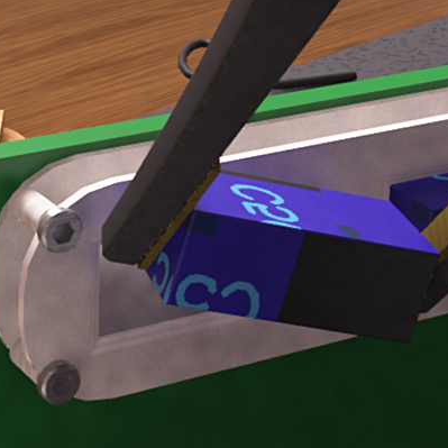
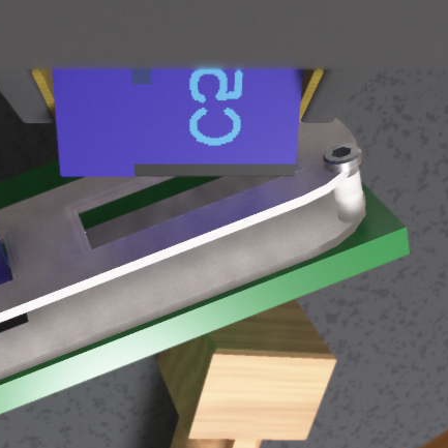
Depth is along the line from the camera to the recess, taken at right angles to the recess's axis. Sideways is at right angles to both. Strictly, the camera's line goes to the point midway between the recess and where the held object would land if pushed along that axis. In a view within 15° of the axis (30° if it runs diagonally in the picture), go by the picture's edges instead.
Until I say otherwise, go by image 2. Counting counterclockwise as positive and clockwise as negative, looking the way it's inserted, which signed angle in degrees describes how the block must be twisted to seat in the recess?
15°
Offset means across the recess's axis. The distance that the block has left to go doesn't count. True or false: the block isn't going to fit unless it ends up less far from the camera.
False
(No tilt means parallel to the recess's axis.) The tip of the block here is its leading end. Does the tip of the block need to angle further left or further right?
Further right
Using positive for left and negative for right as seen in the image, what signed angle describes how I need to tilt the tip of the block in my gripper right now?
-16°
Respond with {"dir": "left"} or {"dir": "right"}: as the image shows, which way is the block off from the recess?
{"dir": "right"}
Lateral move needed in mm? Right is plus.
-0.9 mm
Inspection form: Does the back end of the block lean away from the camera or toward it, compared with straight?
The back end leans 3° away from the camera.
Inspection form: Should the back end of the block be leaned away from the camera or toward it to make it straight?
The back end should be leaned 3° toward the camera.
